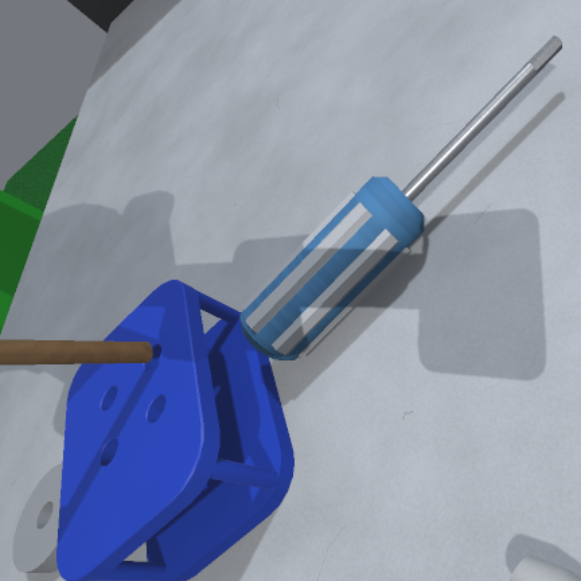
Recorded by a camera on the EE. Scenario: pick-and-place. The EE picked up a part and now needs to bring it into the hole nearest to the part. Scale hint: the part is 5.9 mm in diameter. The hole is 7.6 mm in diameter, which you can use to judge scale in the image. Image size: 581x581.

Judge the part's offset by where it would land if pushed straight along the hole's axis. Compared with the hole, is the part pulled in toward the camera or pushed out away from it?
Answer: Pulled in

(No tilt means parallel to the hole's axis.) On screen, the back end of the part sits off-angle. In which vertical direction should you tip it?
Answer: Up

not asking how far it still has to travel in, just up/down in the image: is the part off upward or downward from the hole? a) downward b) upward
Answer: b
